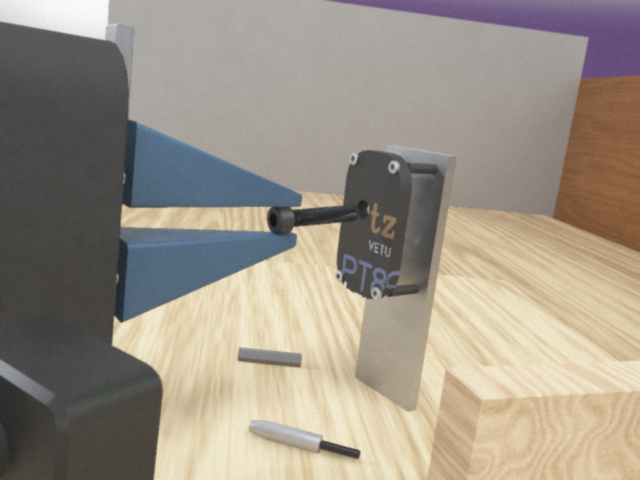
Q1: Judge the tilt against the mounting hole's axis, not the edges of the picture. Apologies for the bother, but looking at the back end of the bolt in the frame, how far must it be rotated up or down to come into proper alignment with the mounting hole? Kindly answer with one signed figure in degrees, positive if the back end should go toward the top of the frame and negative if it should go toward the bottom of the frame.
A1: +3.5°

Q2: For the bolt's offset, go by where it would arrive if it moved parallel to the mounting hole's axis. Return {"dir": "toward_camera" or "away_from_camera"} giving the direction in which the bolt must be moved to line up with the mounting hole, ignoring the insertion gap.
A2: {"dir": "away_from_camera"}

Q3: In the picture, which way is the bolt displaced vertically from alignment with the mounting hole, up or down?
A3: Down

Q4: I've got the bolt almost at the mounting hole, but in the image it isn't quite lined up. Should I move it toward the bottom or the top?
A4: top
